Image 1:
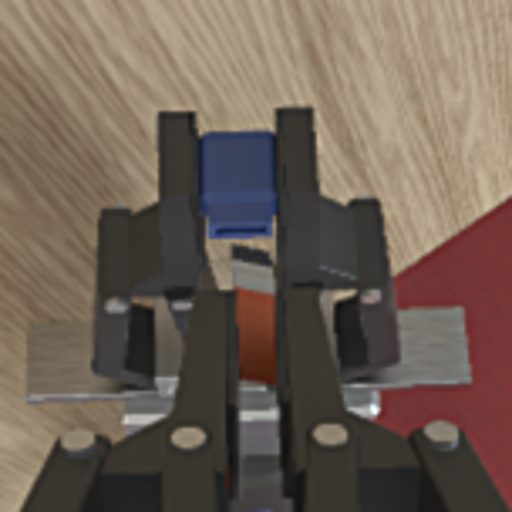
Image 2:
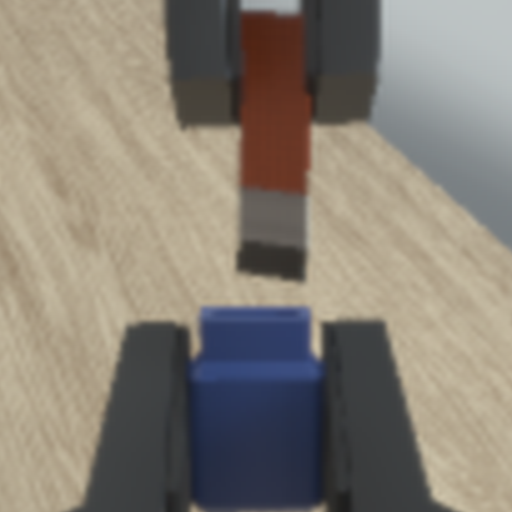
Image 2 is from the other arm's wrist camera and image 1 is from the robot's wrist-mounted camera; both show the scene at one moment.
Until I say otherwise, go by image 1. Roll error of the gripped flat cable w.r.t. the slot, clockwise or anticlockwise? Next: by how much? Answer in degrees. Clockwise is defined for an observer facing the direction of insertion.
Can't tell exactly from this view: somewhere between 34 degrees clockwise and 4 degrees clockwise. I'd look again from closer, or from another side.
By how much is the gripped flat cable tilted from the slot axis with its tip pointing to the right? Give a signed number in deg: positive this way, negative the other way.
-2
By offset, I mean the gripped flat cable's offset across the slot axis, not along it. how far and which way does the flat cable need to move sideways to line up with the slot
2 mm left
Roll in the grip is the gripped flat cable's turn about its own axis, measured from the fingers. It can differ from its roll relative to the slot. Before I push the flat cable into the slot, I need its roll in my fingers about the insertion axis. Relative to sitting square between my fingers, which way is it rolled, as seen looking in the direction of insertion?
Clockwise
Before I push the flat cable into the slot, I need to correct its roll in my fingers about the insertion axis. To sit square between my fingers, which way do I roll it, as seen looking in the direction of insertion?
Counterclockwise
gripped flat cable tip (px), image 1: [250, 248]
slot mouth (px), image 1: [240, 231]
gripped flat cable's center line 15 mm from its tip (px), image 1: [256, 314]
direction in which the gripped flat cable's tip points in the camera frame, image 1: [-0.06, -0.82, 0.56]
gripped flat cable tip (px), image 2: [271, 277]
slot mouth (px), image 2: [255, 312]
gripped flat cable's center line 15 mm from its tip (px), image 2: [274, 145]
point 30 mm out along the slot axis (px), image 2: [251, 45]
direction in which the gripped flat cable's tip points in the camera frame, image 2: [-0.02, 0.95, 0.31]
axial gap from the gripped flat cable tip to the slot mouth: 4 mm
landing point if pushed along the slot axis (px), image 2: [271, 312]
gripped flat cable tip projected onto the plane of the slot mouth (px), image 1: [250, 231]
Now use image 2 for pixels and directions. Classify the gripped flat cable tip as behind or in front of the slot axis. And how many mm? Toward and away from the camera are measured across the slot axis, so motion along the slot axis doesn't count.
0 mm
